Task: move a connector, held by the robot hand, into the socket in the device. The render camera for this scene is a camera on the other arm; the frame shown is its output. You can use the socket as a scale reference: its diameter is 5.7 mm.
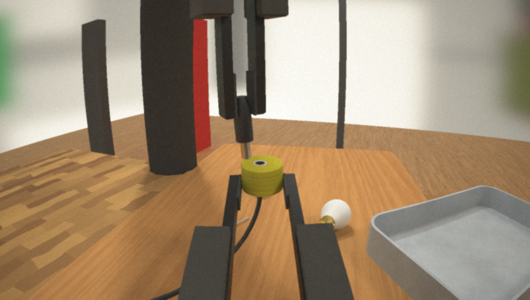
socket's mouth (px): (260, 163)
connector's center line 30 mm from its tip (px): (241, 106)
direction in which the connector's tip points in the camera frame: [0.07, 0.93, 0.37]
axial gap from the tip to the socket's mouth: 5.5 mm
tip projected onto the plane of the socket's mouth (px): (247, 167)
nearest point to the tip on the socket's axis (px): (259, 154)

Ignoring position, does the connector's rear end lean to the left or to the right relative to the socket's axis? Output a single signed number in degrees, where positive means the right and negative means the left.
-3

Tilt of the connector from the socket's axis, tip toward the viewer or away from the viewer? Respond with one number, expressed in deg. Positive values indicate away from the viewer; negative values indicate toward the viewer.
1

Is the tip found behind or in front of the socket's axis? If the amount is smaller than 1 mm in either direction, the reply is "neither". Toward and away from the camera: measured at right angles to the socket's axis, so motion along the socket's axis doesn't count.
in front

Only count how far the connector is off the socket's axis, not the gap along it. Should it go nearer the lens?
No

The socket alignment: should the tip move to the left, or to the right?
right
